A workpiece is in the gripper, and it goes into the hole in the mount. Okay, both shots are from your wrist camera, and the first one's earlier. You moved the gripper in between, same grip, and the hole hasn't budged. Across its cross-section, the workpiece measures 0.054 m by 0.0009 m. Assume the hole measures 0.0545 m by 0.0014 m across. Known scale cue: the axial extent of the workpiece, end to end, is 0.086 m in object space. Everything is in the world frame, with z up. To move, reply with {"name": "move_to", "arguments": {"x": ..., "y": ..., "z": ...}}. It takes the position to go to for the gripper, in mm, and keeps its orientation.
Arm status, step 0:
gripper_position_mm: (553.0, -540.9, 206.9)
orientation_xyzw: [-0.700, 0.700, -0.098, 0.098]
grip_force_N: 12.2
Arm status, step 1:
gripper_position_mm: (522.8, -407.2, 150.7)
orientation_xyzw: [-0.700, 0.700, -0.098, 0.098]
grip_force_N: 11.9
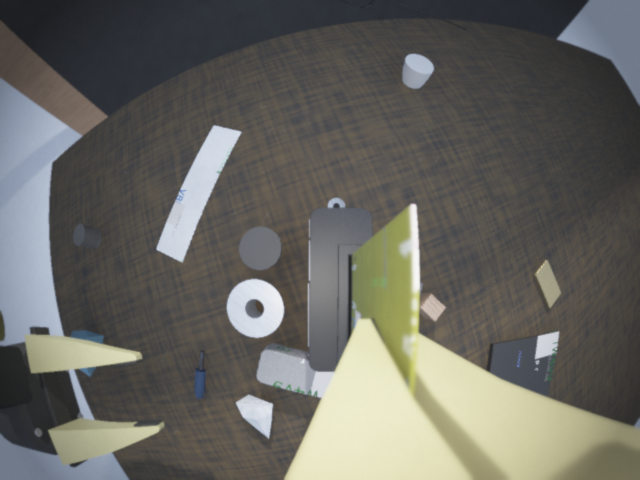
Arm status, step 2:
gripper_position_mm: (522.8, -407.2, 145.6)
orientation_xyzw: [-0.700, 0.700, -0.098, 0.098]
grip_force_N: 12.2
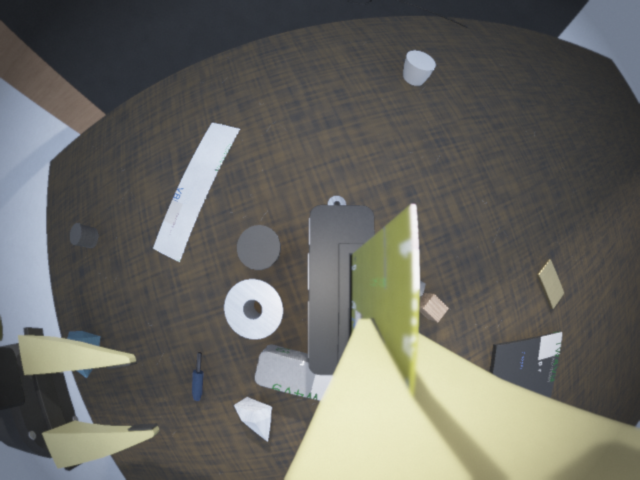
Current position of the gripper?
(522.8, -407.2, 145.6)
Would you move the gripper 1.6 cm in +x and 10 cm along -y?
{"name": "move_to", "arguments": {"x": 538.8, "y": -507.2, "z": 145.6}}
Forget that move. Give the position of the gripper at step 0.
(553.0, -540.9, 206.9)
